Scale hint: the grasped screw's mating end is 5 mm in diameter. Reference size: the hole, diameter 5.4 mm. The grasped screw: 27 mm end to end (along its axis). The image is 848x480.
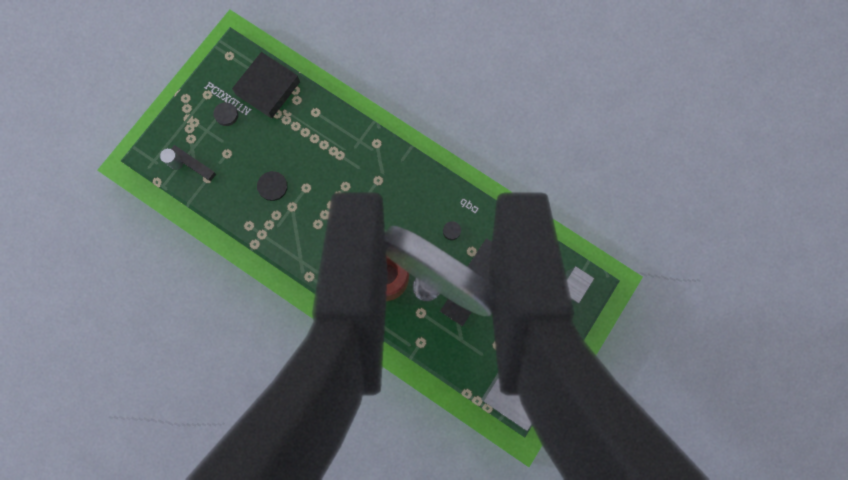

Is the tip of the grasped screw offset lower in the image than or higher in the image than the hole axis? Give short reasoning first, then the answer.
Tip at [426, 287], hole at [384, 270]
Gap along the axis ≈ 7.4 mm
Pushed straight in, it lands at [425, 292]
Its miss has a component of 21.2 px toward the bottom of the picture
Scale that way ≈ 5.14 px/mm
Offset = 21.2 / 5.14 = 4.1 mm
Answer: Lower

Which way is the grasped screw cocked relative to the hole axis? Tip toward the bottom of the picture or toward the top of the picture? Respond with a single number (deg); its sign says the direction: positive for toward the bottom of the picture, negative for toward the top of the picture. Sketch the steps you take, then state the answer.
Tip at [426, 287]
20 mm back along its center line: [438, 271]
If it were straight, that would be at [431, 272]
The difference has a component of 0.8 px toward the top of the picture
At about 6.65 px/mm, that's 0.8 / 6.65 = 0.1 mm
Its upper end leans asin(0.1 / 20) = 0° that way
Answer: 0

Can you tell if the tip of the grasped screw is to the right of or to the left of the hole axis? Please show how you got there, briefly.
Tip at [426, 287], hole at [384, 270]
Gap along the axis ≈ 7.4 mm
Pushed straight in, it lands at [425, 292]
Its miss has a component of 41.0 px to the right
Scale that way ≈ 5.17 px/mm
Offset = 41.0 / 5.17 = 7.9 mm
Answer: Right

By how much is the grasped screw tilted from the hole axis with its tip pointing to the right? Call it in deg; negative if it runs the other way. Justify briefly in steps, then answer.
Tip at [426, 287]
20 mm back along its center line: [438, 271]
If it were straight, that would be at [431, 272]
The difference has a component of 6.9 px to the right
At about 6.7 px/mm, that's 6.9 / 6.7 = 1.0 mm
Its upper end leans asin(1.0 / 20) = 3° that way, so its tip points to the left
Answer: -3

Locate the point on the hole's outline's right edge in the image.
[398, 270]

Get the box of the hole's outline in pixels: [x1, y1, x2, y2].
[370, 257, 398, 284]

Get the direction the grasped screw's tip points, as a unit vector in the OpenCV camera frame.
[-0.09, 0.20, 0.98]

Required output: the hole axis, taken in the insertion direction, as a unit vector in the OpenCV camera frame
[-0.04, 0.19, 0.98]

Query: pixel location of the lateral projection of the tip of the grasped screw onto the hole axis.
[383, 265]
